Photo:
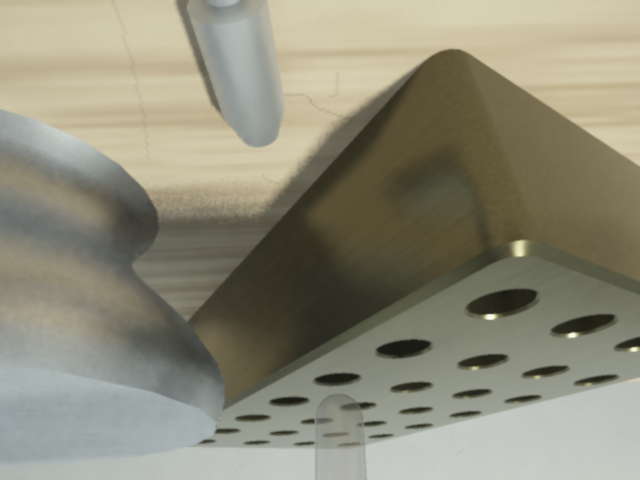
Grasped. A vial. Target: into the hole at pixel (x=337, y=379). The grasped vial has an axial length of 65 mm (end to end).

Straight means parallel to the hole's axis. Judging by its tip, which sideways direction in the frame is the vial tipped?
Right
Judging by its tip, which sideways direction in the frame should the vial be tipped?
Left
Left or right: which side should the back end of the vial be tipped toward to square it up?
Right
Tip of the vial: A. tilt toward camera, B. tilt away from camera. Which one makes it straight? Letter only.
A
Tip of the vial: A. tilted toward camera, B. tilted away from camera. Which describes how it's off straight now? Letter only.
B
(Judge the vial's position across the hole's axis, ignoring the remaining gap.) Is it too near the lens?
Yes
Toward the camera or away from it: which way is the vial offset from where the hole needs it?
Toward
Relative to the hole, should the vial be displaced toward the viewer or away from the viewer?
Away from the viewer
